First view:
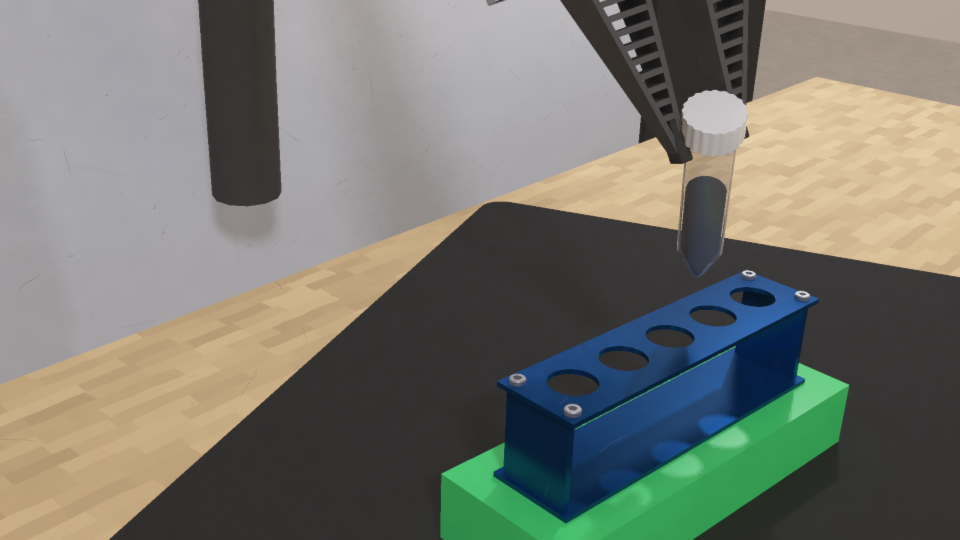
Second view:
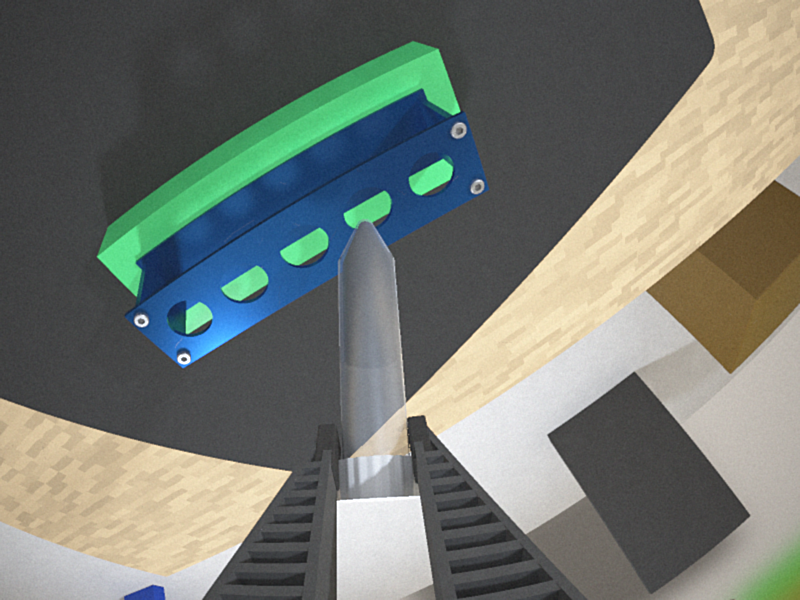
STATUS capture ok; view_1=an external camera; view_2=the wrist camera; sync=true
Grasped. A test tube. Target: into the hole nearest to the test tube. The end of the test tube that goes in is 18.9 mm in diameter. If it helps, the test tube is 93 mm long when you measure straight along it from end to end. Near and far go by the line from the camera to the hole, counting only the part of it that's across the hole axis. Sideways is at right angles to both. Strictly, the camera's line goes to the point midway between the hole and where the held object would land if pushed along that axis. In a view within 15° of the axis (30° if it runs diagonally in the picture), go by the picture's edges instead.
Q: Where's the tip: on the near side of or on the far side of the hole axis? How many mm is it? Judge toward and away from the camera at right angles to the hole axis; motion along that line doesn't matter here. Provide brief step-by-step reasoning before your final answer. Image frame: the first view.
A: The first view: tip at (696, 273), hole at (712, 315)
The second view: tip at (364, 222), hole at (368, 210)
Let g be the gap along the axis, d the offset away from the first view's camera, and s the offset to the right in the first view
s ≈ -9.0 mm
In the first view it looks 17.2 mm out along the axis: 0.9 g + 0.44 d = 17.2
In the second view it looks -3.6 mm across the axis (right is positive): 0.87 d + 0.49 s = -3.6
Solving: g = 18.7 mm, d = 0.9 mm
Final answer: 0.9 mm to the far side
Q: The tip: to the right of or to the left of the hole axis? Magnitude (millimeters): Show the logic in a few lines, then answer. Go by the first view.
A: Tip at (696, 273), hole at (712, 315)
Gap along the axis ≈ 18.7 mm
Pushed straight in, it lands at (692, 312)
Its miss has a component of 21.1 px left
Scale that way ≈ 2.35 px/mm
Offset = 21.1 / 2.35 = 9.0 mm
Final answer: 9.0 mm left
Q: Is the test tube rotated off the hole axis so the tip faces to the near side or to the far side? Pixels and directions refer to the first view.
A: Far side
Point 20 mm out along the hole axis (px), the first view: (718, 273)
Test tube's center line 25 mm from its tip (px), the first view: (701, 234)
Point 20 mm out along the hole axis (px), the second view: (384, 234)
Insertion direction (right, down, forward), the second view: [-0.35, -0.60, 0.72]
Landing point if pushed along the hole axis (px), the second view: (351, 200)
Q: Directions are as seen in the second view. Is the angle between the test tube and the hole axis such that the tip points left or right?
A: Right
